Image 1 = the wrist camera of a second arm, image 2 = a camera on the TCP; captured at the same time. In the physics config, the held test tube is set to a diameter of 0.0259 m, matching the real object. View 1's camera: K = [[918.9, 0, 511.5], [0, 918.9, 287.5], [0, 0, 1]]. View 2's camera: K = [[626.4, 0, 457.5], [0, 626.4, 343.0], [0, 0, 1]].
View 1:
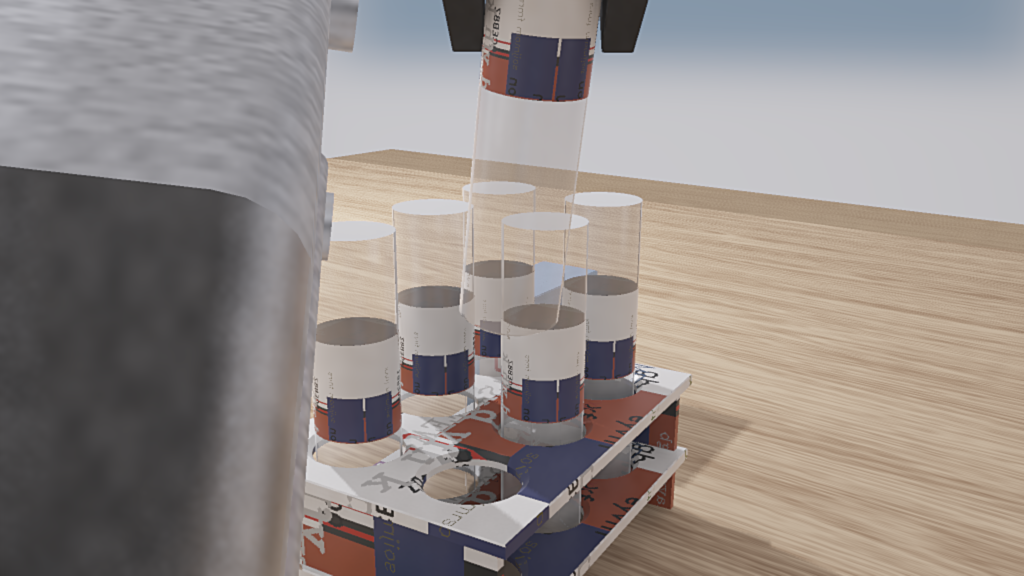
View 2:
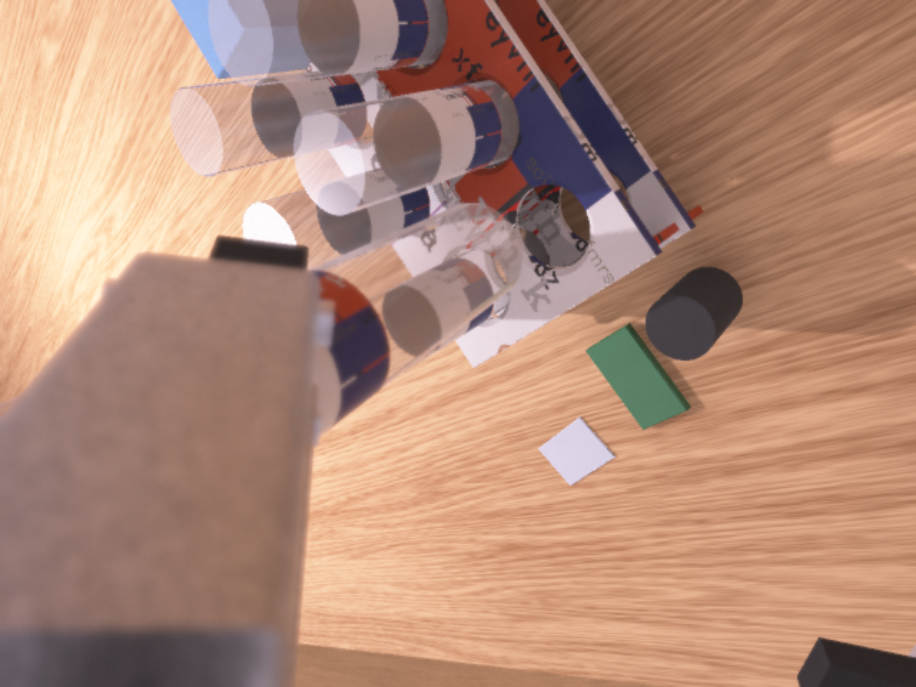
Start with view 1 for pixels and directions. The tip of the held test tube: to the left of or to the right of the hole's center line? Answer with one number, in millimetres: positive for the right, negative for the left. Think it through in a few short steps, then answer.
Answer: Tip at [508, 315], hole at [472, 476]
Gap along the axis ≈ 48.6 mm
Pushed straight in, it lands at [507, 482]
Its miss has a component of 35.5 px to the right
Scale that way ≈ 3.59 px/mm
Offset = 35.5 / 3.59 = 9.9 mm
=> 9.9
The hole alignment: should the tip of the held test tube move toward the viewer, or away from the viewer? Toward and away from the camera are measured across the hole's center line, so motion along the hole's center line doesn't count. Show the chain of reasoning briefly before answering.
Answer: View 1: tip at [508, 315], hole at [472, 476]
View 2: tip at [477, 252], hole at [548, 229]
Let g be the gap along the axis, d the offset away from view 1's camera, and s the offset to the right in view 1
s ≈ 9.9 mm
In view 1 it looks 41.0 mm out along the axis: 0.88 g + 0.47 d - 0.01 s = 41.0
In view 2 it looks -3.3 mm across the axis (down is positive): -0.76 d - 0.65 s = -3.3
Solving: g = 48.9 mm, d = -4.1 mm
=> Away
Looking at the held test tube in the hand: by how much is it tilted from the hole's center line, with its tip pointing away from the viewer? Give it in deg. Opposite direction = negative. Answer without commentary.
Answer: 8
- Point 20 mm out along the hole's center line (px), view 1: [471, 410]
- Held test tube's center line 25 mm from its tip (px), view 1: [518, 226]
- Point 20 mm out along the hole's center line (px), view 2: [515, 246]
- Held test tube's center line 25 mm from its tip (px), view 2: [428, 281]
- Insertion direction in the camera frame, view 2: [0.60, -0.39, 0.69]
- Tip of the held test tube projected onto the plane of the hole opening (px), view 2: [568, 207]
